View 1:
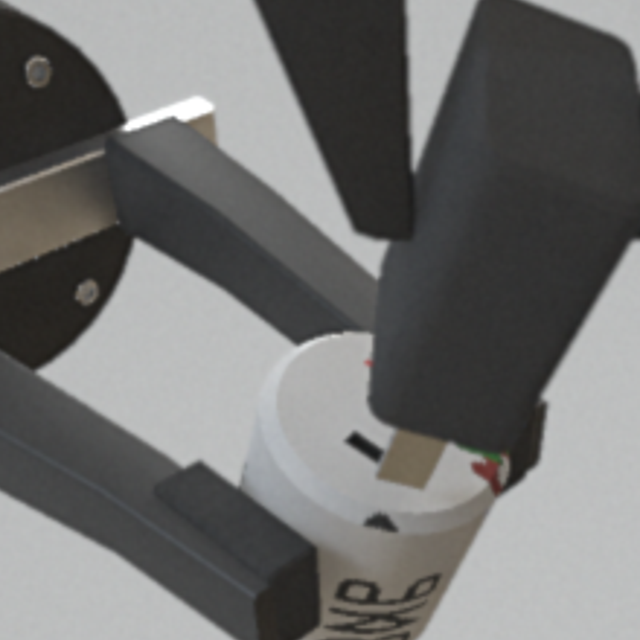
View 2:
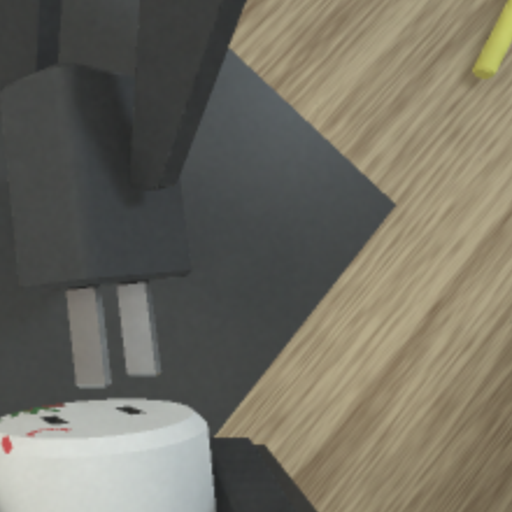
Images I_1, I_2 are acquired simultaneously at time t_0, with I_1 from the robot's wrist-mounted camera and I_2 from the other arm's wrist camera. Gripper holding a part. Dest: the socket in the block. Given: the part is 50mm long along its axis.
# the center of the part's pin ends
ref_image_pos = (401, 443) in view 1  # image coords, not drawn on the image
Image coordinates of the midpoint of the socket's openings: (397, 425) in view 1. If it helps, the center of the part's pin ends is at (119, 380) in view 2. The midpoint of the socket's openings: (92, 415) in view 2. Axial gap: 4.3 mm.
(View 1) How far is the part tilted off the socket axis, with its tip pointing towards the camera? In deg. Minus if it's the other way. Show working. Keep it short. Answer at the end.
If it were straight, the part would be seen about 44° from end-on
It's seen about 44° from end-on
Its back end leans 44 - 44 = 0°
So: 0
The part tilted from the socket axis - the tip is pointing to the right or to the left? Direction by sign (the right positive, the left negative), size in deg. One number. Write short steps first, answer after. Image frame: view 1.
Tip at (401, 443)
50 mm back along its center line: (563, 95)
If it were straight, that would be at (545, 89)
The difference has a component of 18.4 px to the right
At about 11.0 px/mm, that's 18.4 / 11.0 = 1.7 mm
Its back end leans asin(1.7 / 50) = 2° that way, so its tip points to the left
So: -2
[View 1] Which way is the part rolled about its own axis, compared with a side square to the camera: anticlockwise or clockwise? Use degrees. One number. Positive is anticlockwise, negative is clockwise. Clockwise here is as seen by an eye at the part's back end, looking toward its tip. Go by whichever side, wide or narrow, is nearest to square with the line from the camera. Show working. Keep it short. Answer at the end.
Across its tip, its midline runs from (378, 437) to (425, 450)
Square to the camera, that would run from (379, 433) to (424, 454)
So it's rolled about 15° anticlockwise
So: 15
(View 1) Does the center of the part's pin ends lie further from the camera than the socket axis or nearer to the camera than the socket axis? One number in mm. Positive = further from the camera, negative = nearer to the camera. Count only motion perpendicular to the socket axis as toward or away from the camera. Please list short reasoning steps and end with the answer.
View 1: tip at (401, 443), socket at (397, 425)
View 2: tip at (119, 380), socket at (92, 415)
Let g be the gap along the axis, d the offset away from view 1's camera, and s the offset to the right in view 1
s ≈ 1.4 mm
In view 1 it looks -1.9 mm out along the axis: 0.7 g + 0.71 d = -1.9
In view 2 it looks 5.1 mm out along the axis: 0.98 g - 0.1 d + 0.15 s = 5.1
Solving: g = 4.3 mm, d = -6.9 mm
So: -6.9
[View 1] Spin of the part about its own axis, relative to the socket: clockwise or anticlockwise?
Anticlockwise
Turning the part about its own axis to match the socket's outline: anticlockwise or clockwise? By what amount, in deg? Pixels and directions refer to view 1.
28 deg clockwise
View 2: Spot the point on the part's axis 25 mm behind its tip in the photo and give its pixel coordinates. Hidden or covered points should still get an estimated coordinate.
(102, 230)
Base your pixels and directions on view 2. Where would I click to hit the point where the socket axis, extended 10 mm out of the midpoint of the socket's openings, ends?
(87, 351)
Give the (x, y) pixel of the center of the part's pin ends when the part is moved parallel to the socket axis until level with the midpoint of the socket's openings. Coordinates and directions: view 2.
(122, 407)
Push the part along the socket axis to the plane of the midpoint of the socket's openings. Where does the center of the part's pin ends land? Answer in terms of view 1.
(393, 465)
